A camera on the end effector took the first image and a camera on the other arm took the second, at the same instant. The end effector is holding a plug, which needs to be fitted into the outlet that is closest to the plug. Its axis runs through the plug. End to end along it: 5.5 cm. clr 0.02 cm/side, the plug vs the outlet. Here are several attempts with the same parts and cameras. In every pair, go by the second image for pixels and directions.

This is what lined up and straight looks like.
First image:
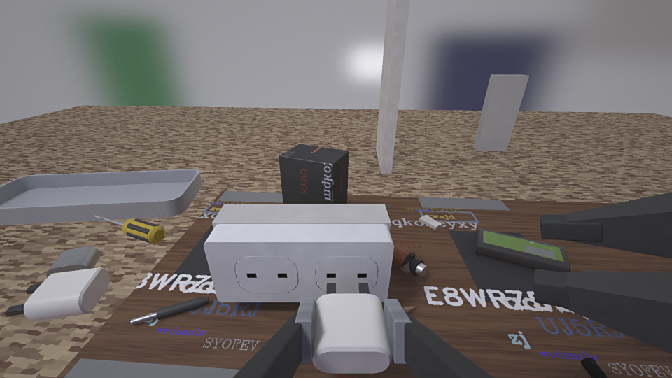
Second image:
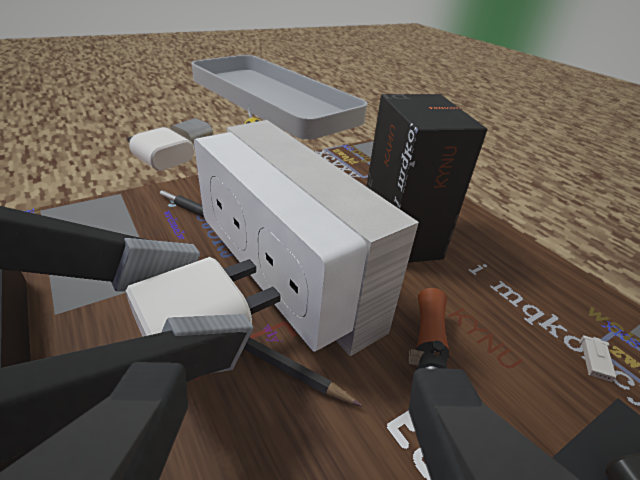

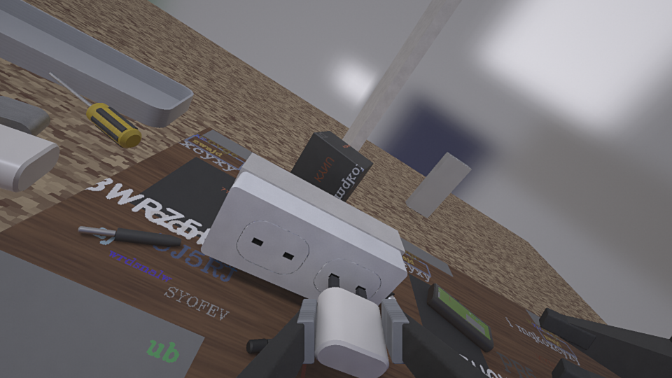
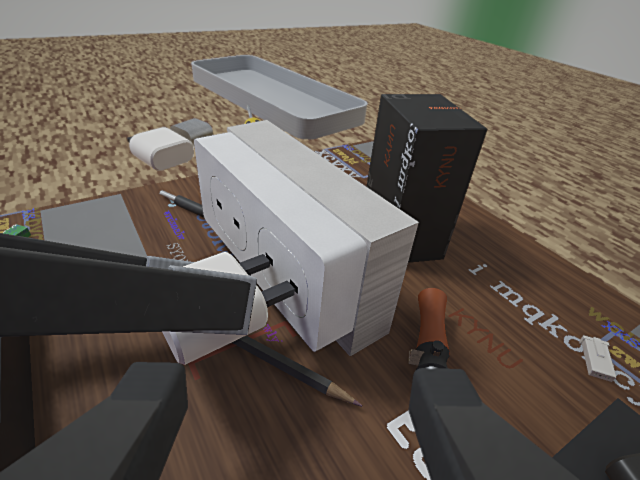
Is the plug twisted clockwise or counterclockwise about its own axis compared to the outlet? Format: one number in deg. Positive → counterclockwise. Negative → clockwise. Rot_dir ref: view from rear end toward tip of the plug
0

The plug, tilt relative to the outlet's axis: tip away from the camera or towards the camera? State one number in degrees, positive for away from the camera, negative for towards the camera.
0

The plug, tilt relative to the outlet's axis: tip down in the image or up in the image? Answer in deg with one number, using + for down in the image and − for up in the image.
0

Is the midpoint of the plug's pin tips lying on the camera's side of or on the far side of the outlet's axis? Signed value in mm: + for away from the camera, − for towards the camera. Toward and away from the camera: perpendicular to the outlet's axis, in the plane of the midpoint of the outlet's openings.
0.0

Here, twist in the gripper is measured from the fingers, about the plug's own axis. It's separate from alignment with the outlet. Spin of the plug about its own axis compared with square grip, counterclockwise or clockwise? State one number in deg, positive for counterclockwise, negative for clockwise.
-31
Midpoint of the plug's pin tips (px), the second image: (278, 273)
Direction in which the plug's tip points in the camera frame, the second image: [0.81, -0.31, 0.49]

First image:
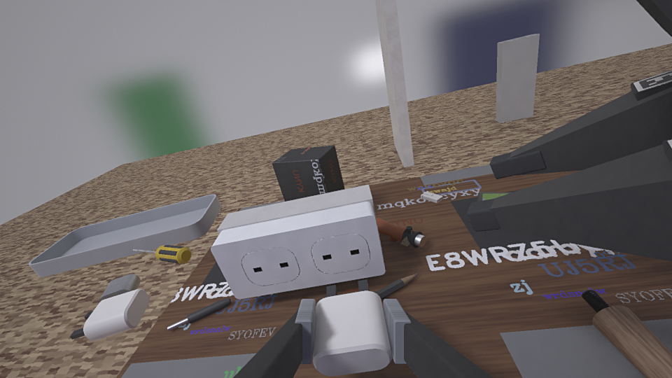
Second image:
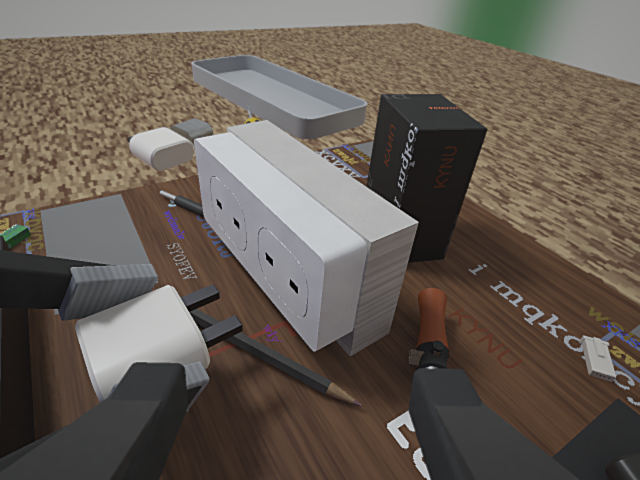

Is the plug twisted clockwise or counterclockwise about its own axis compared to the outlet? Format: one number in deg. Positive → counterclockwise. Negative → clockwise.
0

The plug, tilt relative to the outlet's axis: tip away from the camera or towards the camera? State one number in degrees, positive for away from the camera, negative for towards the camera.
-1

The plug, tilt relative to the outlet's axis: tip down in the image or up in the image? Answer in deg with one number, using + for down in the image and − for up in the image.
-1

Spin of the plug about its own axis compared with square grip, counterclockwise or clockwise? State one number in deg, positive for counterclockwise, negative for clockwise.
13
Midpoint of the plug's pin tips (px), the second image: (227, 306)
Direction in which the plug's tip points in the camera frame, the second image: [0.81, -0.34, 0.48]
